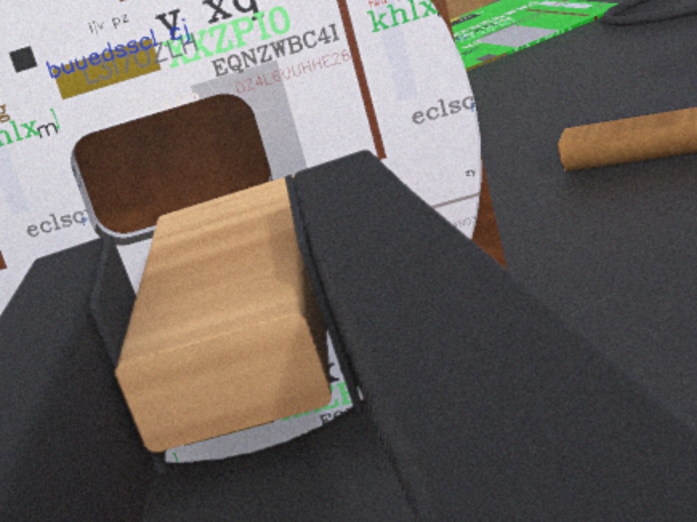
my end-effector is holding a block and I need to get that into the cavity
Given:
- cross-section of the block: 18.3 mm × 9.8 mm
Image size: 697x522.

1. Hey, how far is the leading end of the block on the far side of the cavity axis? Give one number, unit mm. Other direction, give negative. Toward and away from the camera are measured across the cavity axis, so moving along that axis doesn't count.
5.3

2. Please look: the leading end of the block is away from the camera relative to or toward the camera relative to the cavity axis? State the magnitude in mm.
away, 5.3 mm

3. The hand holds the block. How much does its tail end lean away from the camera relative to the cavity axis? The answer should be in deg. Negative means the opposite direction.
1

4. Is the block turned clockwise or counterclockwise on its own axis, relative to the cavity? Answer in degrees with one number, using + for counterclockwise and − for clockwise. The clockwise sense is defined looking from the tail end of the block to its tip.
2

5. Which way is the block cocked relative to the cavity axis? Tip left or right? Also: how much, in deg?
right, 3 deg

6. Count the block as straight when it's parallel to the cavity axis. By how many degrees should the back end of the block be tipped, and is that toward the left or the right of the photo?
3°, toward the right.

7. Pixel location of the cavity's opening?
(171, 171)

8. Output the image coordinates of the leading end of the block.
(238, 232)

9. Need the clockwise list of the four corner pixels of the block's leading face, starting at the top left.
(154, 217), (298, 172), (322, 246), (181, 288)

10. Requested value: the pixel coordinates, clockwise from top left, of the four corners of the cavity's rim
(61, 141), (246, 85), (280, 201), (101, 252)

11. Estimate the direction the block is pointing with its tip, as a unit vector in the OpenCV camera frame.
[0.08, -0.40, 0.91]

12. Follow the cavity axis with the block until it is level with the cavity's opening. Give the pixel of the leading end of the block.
(237, 211)

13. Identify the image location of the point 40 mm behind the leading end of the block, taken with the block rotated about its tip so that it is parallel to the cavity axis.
(248, 374)
